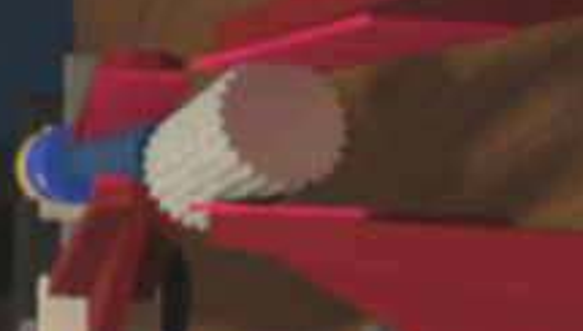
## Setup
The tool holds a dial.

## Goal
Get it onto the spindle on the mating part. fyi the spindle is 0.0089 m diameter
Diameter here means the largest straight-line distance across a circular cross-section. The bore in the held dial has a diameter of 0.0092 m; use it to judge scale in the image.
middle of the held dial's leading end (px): (199, 171)
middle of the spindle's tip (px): (167, 151)
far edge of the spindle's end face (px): (200, 148)
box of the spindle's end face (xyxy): [135, 118, 200, 184]
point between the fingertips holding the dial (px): (247, 138)
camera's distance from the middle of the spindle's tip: 14.4 cm
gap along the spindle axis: 14 mm
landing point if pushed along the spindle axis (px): (167, 173)
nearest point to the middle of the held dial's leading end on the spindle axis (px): (199, 147)

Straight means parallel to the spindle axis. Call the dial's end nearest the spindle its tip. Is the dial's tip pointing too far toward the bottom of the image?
Yes

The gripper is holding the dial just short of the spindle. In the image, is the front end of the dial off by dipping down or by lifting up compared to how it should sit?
down

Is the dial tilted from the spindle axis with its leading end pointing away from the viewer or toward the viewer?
toward

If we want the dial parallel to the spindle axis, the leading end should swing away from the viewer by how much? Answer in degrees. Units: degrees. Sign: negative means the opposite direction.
10

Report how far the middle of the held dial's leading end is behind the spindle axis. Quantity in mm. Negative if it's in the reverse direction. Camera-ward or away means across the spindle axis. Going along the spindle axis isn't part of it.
0

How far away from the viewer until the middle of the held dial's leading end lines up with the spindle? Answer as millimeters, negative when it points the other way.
0

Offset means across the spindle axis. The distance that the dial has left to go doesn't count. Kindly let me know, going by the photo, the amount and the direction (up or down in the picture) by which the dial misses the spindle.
Down, 3 mm

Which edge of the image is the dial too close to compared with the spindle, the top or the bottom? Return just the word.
bottom
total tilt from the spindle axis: 17°
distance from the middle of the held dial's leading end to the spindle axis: 3 mm
